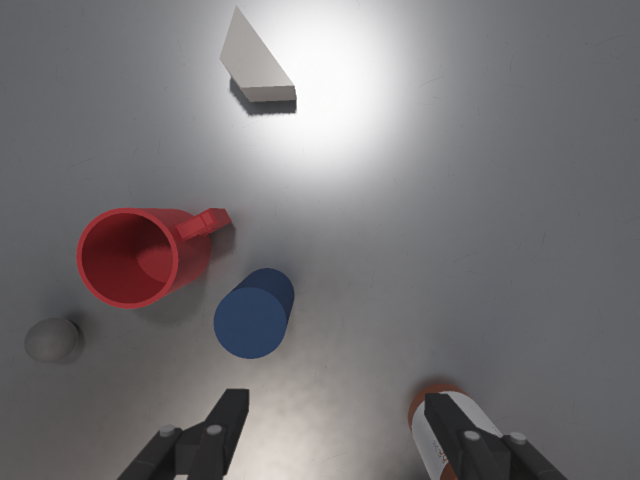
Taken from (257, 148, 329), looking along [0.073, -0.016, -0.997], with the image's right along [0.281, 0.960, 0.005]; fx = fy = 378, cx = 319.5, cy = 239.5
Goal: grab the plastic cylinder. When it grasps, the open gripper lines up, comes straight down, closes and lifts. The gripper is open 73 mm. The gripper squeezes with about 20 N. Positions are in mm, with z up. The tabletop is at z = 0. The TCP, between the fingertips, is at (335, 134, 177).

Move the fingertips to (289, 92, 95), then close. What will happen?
The fingers miss it, and close on air.

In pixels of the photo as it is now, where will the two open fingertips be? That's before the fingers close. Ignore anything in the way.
(186, 285) and (303, 288)
